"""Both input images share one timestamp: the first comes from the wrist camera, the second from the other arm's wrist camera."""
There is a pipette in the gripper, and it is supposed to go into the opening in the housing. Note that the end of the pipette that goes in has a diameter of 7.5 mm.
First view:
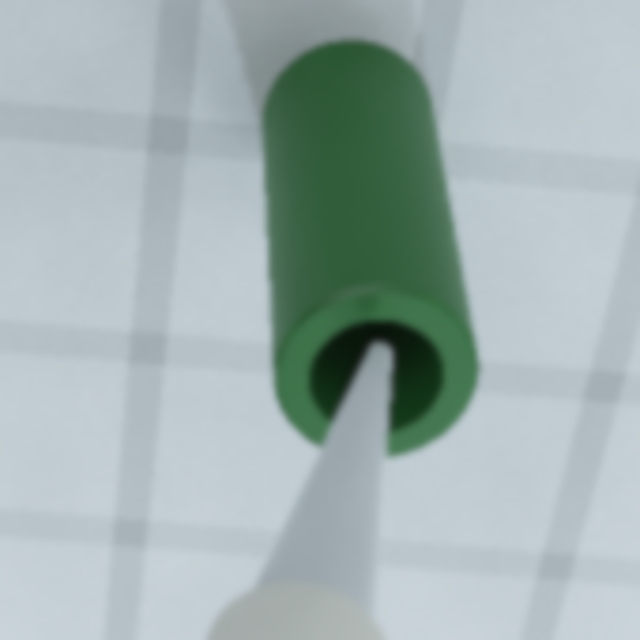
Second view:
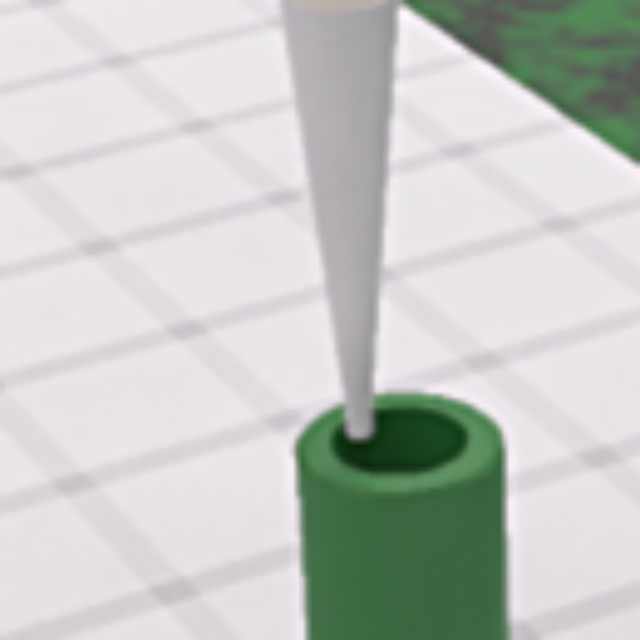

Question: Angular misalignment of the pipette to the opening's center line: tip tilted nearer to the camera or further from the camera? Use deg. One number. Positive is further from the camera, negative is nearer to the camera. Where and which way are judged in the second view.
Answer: 12

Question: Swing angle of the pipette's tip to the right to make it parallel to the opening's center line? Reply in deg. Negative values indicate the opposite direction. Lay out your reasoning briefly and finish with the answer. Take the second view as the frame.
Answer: Tip at (359, 431)
30 mm back along its center line: (342, 58)
If it were straight, that would be at (338, 6)
The difference has a component of 2.0 px to the right
At about 16.57 px/mm, that's 2.0 / 16.57 = 0.1 mm
Its tail end leans asin(0.1 / 30) = 0° that way
Final answer: 0

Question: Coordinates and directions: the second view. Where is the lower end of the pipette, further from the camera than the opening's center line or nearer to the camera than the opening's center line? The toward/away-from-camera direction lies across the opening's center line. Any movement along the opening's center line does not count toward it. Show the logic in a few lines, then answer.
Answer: The second view: tip at (359, 431), opening at (399, 440)
The first view: tip at (380, 353), opening at (376, 378)
Let g be the gap along the axis, d the offset away from the second view's camera, and s the offset to the right in the second view
s ≈ -2.6 mm
In the second view it looks 0.7 mm out along the axis: 0.87 g + 0.5 d = 0.7
In the first view it looks 0.4 mm across the axis (right is positive): 0.76 d - 0.65 s = 0.4
Solving: g = 1.8 mm, d = -1.7 mm
Final answer: Nearer
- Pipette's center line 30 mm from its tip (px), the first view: (317, 592)
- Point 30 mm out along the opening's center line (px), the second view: (380, 20)
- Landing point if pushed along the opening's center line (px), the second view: (360, 455)
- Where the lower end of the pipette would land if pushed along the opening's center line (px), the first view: (378, 339)

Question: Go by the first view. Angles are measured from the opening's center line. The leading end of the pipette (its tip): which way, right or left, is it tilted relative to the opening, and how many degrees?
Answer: Right, 9°

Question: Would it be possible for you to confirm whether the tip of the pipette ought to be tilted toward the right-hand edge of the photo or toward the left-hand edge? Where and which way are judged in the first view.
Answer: It ought to be tilted toward the left-hand edge.
